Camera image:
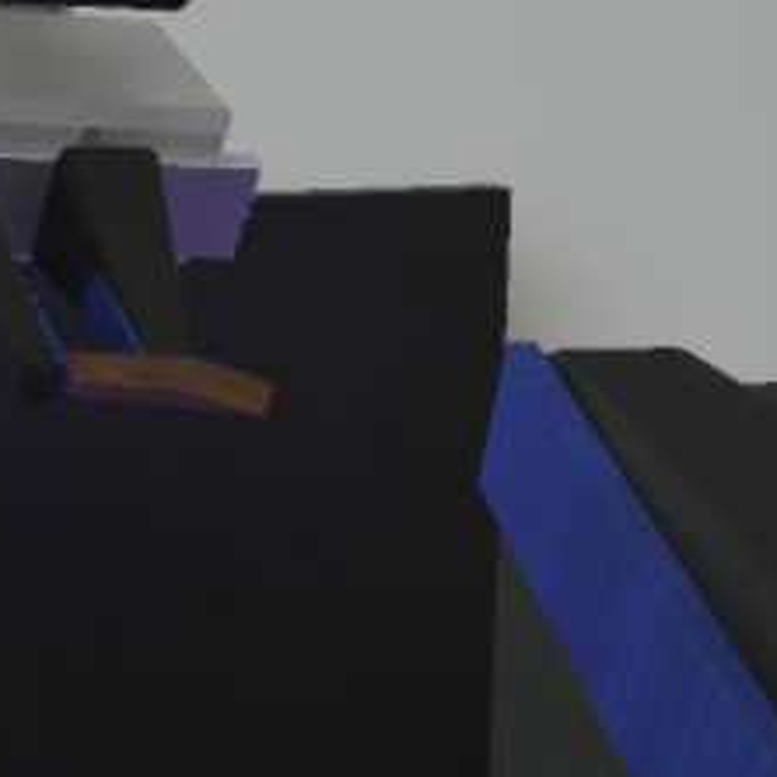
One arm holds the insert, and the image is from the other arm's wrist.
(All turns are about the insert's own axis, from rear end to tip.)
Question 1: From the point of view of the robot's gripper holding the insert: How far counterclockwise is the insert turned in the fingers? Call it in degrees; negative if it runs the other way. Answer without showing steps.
15

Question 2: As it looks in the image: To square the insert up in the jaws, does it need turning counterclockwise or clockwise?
Counterclockwise

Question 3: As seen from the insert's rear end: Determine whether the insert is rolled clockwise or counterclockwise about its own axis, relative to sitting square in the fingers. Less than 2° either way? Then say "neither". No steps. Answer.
Counterclockwise

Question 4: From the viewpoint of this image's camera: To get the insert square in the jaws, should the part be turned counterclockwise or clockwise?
Counterclockwise
